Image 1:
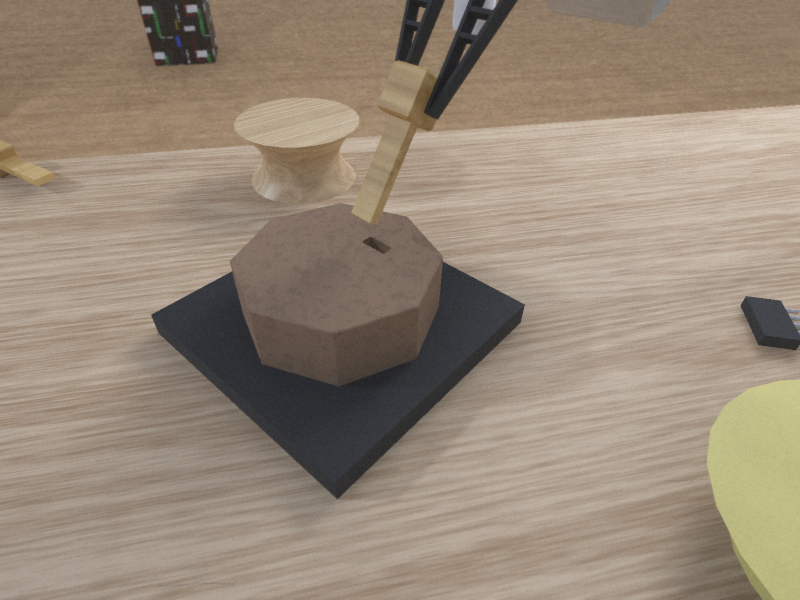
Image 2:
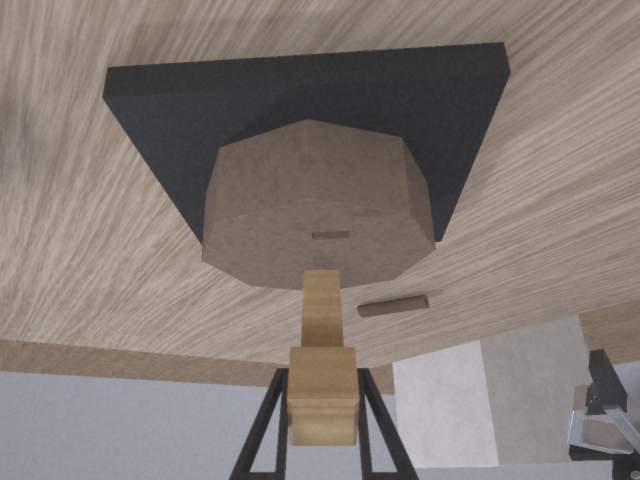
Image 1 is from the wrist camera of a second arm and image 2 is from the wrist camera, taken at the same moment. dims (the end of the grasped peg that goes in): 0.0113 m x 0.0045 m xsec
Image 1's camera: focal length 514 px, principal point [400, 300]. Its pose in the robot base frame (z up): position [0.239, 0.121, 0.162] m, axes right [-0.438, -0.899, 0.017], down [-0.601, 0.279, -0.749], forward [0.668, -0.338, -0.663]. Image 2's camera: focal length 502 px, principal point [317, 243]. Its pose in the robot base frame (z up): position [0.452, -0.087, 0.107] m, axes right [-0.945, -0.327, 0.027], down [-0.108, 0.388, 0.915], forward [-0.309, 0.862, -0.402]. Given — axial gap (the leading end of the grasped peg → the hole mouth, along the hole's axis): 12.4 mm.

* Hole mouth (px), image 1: [376, 244]
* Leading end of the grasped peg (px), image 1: [363, 219]
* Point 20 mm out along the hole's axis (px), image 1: [376, 202]
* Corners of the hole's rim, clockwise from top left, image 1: [361, 241], [370, 236], [392, 248], [383, 254]
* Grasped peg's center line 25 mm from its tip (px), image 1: [388, 158]
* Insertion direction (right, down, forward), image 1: [-0.02, 0.75, 0.66]
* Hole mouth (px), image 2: [330, 235]
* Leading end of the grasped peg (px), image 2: [321, 275]
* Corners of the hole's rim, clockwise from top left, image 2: [311, 232], [349, 230], [349, 237], [312, 239]
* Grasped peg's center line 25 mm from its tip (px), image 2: [322, 327]
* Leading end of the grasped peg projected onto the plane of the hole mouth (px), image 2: [320, 240]
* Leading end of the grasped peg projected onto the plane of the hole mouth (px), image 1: [364, 245]
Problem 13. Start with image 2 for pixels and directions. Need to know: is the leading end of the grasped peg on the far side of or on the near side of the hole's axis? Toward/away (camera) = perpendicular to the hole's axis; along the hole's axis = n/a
Far side
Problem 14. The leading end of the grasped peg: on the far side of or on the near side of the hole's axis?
Far side
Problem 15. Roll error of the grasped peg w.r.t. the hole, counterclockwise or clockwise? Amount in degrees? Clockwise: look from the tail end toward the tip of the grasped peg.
4 deg clockwise
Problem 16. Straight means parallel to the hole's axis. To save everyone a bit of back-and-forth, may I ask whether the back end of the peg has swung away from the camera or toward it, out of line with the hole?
Toward
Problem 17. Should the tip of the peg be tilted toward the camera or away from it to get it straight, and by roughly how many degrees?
Toward the camera, 34°
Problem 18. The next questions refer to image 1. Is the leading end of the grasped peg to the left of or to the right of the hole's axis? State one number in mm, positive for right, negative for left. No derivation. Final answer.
-5.0
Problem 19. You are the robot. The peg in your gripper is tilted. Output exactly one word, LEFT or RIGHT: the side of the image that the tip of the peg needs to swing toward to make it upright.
RIGHT
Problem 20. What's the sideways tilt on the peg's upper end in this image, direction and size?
Right, 24°
